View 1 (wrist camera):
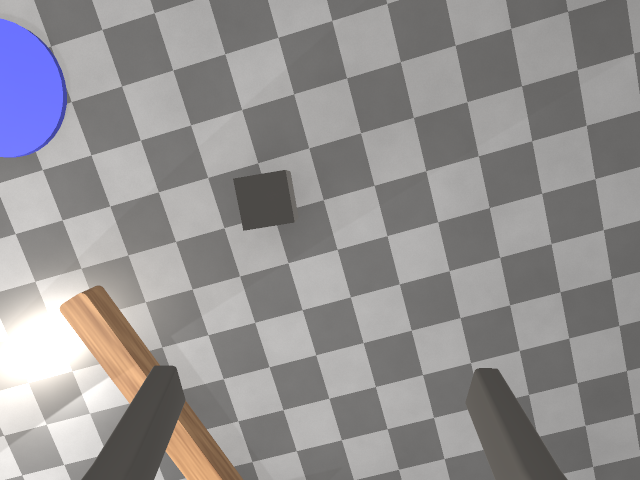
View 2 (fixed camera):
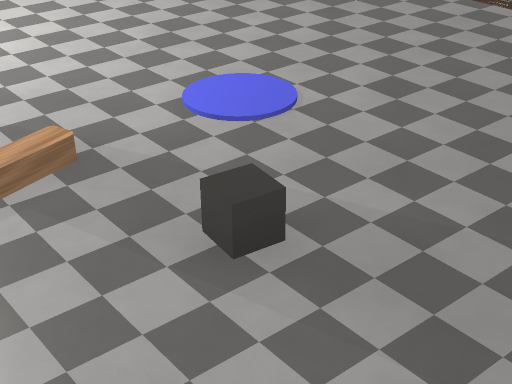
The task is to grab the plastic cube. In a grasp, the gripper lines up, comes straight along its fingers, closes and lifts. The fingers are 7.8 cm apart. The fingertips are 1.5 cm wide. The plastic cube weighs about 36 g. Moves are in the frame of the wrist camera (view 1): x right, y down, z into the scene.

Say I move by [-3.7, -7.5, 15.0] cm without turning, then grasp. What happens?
It's held firmly, and lifts cleanly.

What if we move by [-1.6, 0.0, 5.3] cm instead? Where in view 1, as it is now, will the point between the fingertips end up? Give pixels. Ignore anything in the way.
[285, 334]

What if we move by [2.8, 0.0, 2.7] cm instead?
[404, 354]

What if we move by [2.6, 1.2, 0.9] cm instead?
[413, 412]

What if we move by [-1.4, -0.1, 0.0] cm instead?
[271, 381]
